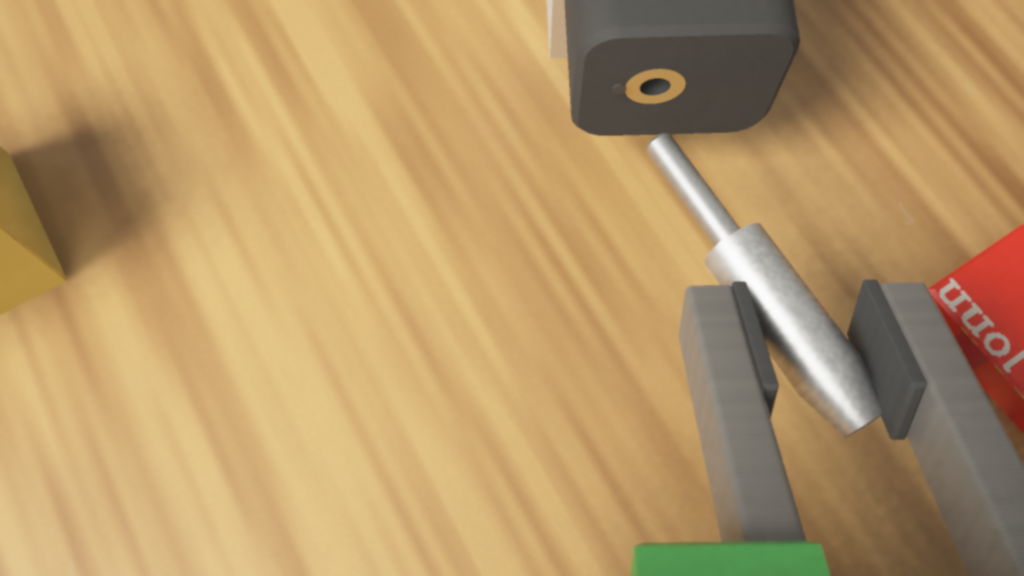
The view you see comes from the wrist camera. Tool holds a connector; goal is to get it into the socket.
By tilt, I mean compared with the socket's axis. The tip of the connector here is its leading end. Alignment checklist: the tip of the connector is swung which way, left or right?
left

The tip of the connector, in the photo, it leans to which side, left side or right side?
left

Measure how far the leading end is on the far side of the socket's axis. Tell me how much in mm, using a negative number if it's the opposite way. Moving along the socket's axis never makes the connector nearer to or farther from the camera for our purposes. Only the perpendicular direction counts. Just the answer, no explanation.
0

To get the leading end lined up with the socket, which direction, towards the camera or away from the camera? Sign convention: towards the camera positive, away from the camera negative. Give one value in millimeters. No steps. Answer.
0

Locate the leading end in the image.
[656, 140]

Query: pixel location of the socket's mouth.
[655, 86]

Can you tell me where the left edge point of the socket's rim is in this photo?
[639, 88]

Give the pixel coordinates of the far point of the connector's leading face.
[656, 145]

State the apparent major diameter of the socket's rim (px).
32 px

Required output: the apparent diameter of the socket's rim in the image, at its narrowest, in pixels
17 px

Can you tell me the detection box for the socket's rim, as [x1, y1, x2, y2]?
[639, 77, 670, 95]

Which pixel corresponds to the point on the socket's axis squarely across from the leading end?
[660, 139]

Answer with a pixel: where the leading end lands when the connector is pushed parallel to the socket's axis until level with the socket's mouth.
[651, 88]
